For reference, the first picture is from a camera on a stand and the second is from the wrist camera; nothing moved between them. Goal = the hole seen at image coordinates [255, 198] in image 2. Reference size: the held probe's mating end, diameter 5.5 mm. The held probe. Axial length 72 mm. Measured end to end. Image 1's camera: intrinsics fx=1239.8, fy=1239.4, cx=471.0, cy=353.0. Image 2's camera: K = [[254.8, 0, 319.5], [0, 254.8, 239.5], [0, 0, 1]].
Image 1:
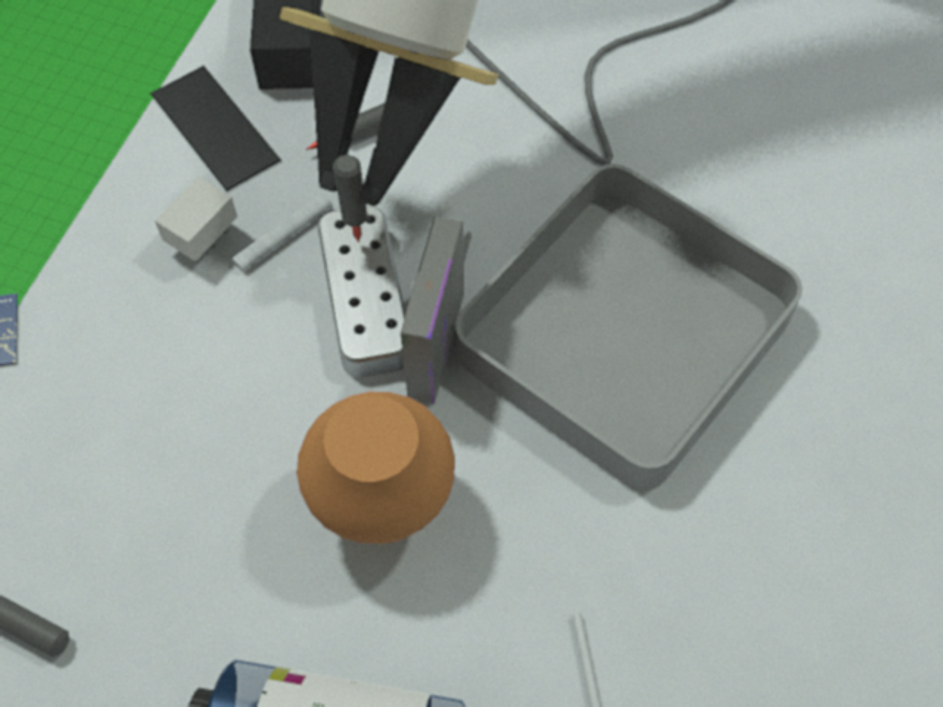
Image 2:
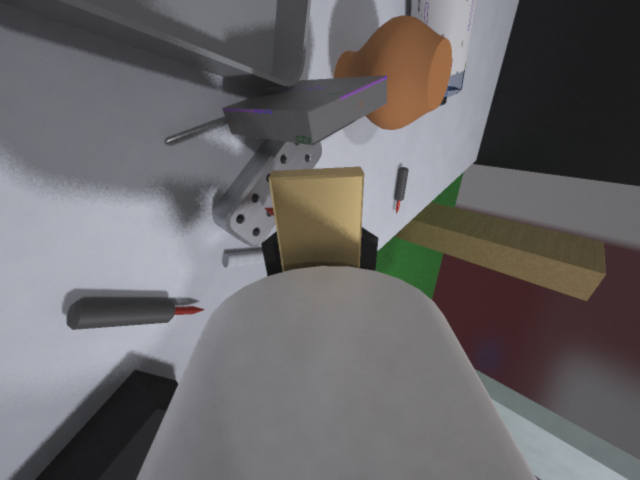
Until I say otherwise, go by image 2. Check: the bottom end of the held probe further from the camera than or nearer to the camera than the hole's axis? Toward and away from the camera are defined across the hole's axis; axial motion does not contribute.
further

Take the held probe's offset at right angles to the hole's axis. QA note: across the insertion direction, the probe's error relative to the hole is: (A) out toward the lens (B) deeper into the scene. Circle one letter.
B
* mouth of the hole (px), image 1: (375, 244)
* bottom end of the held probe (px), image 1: (358, 242)
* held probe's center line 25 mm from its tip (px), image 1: (354, 216)
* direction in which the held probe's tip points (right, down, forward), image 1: [0.00, 0.48, 0.88]
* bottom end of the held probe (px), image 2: (265, 208)
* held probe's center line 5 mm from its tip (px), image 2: (269, 210)
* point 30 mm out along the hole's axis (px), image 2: (285, 209)
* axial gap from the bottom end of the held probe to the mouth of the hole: 2.8 mm
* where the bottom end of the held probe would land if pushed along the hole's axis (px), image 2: (262, 207)
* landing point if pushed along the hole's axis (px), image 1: (359, 245)
